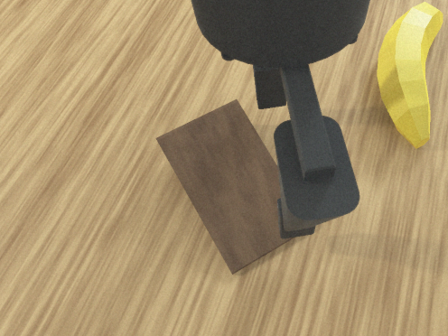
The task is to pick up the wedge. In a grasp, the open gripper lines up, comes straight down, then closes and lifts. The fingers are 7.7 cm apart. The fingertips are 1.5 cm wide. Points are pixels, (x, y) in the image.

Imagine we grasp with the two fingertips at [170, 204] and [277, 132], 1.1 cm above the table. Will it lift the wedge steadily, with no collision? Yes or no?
Yes
